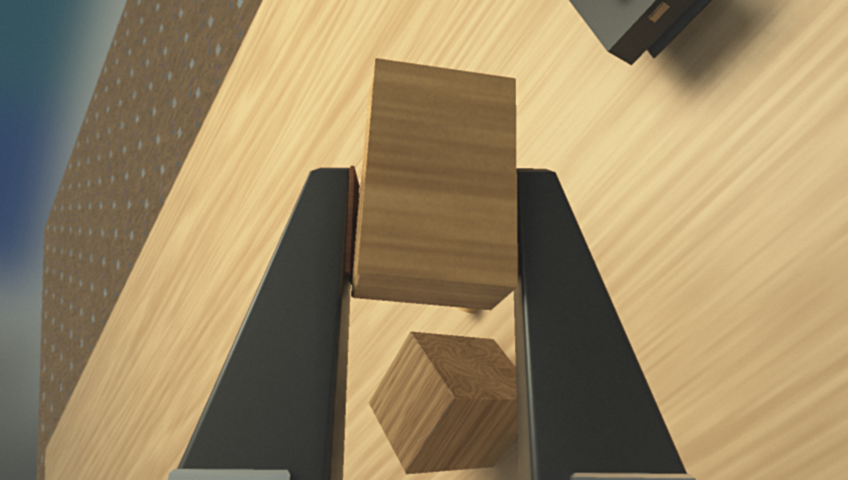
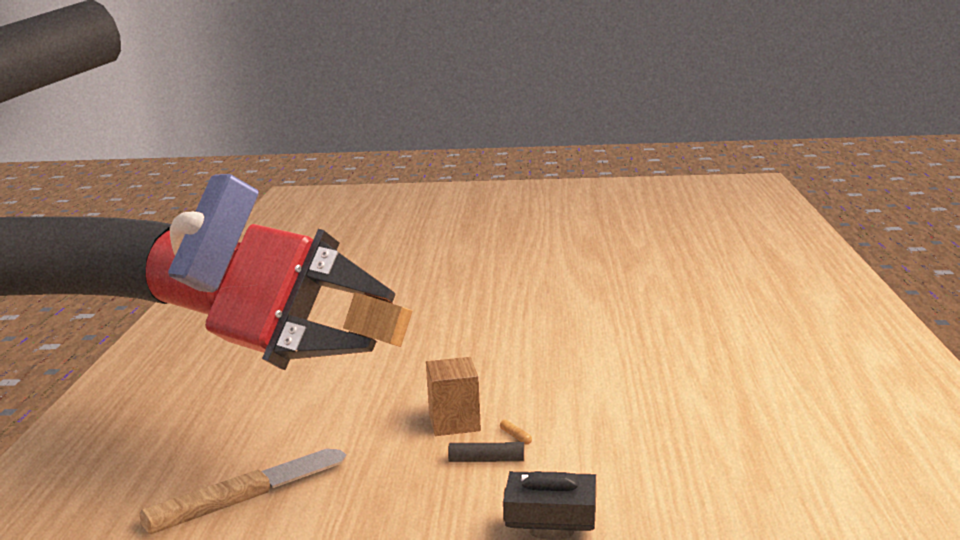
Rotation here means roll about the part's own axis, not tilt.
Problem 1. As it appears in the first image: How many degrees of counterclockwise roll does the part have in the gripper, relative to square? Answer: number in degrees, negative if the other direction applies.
-10.6

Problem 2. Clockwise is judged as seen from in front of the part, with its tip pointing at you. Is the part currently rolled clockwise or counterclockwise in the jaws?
counterclockwise

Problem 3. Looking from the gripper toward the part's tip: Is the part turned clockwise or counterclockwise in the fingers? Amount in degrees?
10.6 degrees clockwise

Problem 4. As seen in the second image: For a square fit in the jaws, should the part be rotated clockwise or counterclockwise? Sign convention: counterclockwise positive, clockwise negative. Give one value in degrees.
-10.6
